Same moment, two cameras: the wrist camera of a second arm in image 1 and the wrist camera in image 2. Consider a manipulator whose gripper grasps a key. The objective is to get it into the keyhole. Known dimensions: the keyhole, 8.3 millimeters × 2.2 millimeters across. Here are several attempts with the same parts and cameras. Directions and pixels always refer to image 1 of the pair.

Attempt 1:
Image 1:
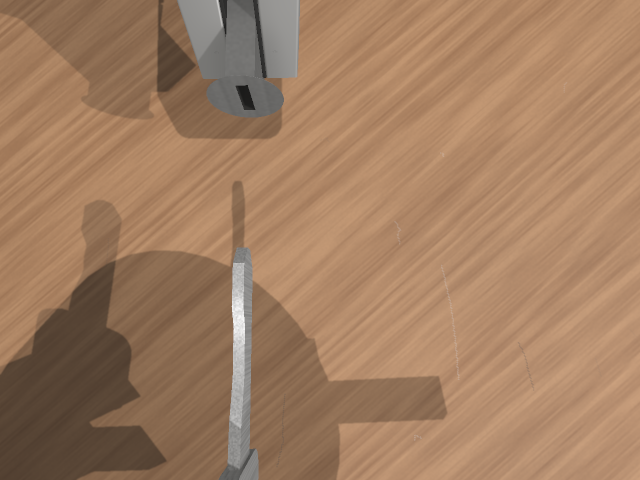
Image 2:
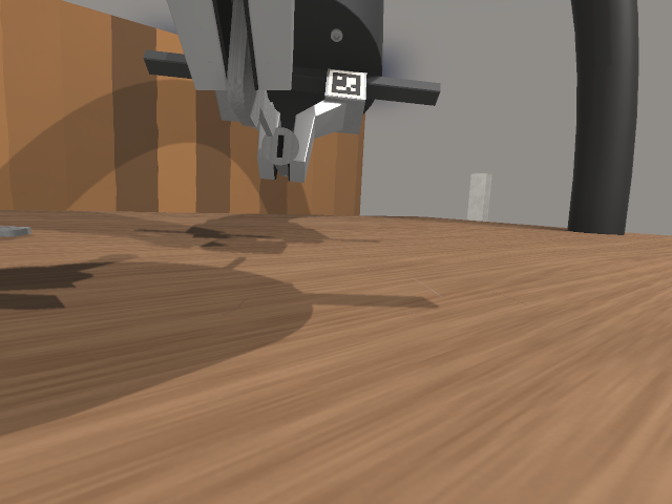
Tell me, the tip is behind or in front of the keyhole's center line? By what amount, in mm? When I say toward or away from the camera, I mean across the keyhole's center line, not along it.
0.1 mm behind
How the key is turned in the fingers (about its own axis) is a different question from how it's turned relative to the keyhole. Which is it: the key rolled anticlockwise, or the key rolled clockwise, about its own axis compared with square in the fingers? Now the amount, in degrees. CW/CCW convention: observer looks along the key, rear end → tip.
6° clockwise
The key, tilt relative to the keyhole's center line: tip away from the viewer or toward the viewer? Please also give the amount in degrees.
0°
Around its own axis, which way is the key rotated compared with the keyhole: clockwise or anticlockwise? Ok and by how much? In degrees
0°
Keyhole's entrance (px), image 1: (245, 98)
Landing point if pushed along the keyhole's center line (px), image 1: (246, 98)
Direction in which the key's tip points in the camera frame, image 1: [-0.02, -0.98, 0.18]

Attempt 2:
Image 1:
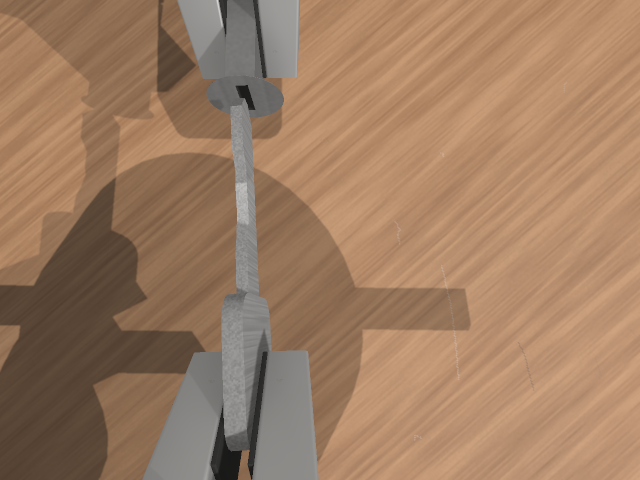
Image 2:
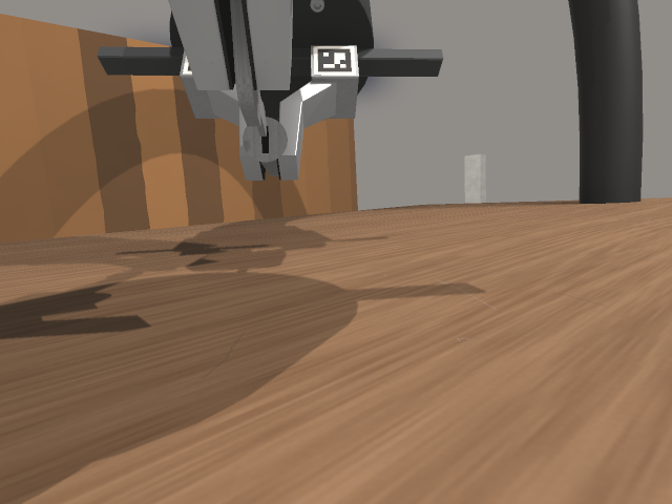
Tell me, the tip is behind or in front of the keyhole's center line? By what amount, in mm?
3.4 mm in front
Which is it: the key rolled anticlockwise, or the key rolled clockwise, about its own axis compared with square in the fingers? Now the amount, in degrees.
3° anticlockwise
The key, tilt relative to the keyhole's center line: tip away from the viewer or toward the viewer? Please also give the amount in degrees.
1° away
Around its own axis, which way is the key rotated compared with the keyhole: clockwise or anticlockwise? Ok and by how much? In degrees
3° anticlockwise
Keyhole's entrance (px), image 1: (245, 98)
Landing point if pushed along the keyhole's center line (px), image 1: (241, 87)
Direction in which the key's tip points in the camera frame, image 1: [-0.07, -0.98, 0.19]

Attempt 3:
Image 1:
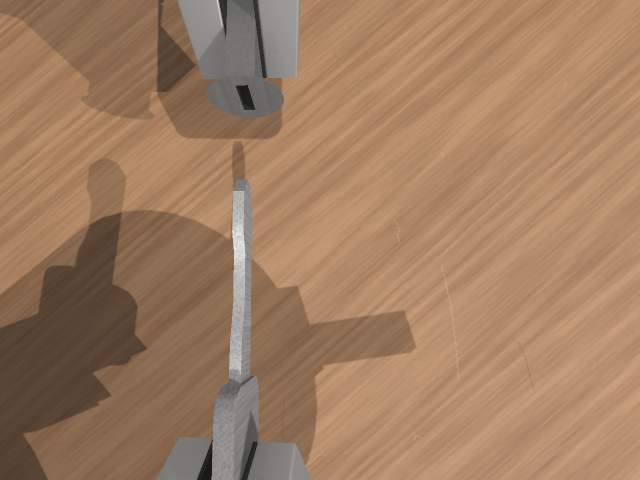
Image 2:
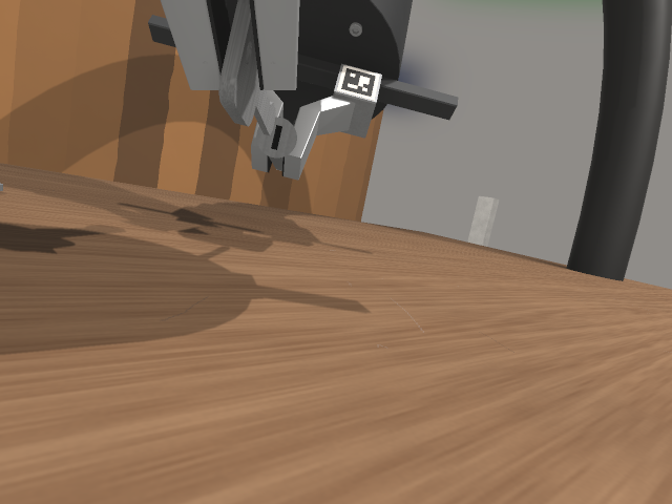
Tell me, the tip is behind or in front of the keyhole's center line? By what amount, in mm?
0.1 mm behind
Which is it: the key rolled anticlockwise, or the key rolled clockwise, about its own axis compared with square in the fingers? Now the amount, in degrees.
14° clockwise
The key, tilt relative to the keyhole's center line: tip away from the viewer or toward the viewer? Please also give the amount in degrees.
0°
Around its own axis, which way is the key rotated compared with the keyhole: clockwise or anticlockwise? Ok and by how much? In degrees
0°
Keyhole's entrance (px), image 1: (245, 98)
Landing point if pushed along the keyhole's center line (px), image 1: (245, 98)
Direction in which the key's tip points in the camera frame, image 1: [-0.02, -0.98, 0.18]

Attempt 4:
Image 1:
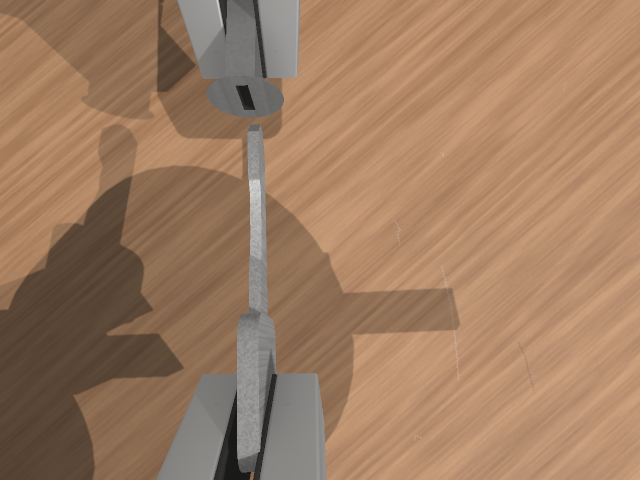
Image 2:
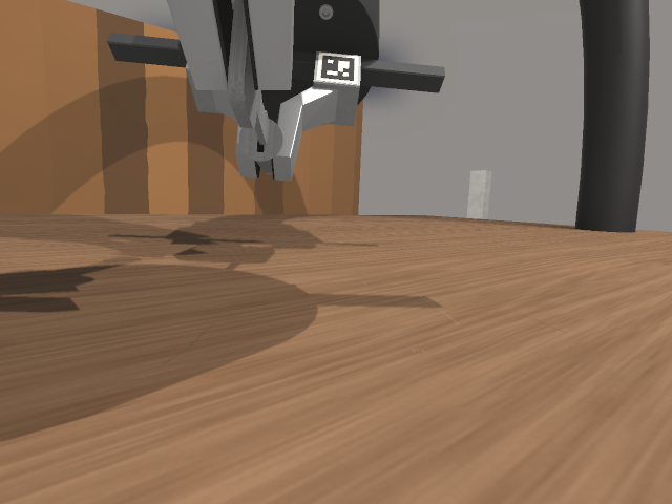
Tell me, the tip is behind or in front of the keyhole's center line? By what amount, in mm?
0.5 mm in front
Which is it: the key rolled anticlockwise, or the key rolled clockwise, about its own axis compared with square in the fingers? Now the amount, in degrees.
6° clockwise
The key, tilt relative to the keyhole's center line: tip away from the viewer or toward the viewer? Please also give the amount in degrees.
4° away
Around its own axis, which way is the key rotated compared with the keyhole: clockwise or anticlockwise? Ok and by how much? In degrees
0°
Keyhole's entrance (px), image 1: (245, 98)
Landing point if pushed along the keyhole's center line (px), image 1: (256, 97)
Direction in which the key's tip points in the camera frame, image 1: [-0.05, -0.97, 0.25]

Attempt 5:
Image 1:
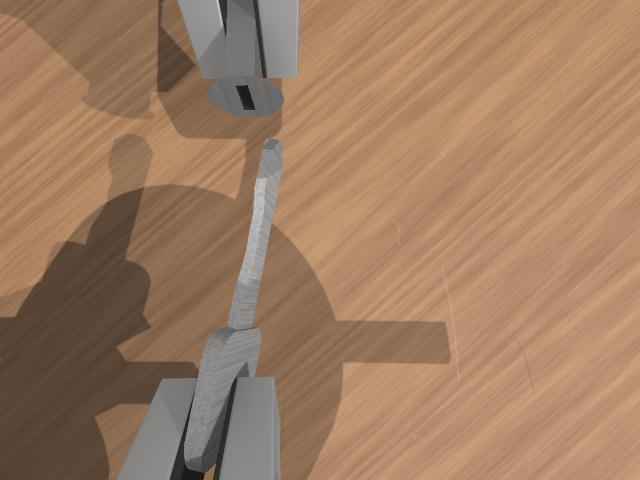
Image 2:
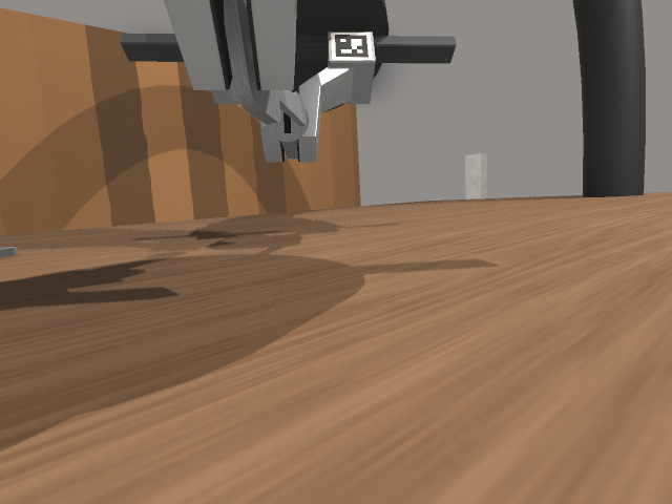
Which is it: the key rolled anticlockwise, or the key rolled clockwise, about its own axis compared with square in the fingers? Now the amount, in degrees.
7° anticlockwise
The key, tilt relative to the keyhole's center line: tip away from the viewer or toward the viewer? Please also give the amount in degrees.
5° toward
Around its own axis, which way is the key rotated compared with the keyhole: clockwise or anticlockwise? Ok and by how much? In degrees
7° anticlockwise
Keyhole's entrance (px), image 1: (245, 98)
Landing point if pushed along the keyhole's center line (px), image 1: (276, 99)
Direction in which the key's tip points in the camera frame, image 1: [0.17, -0.98, 0.12]
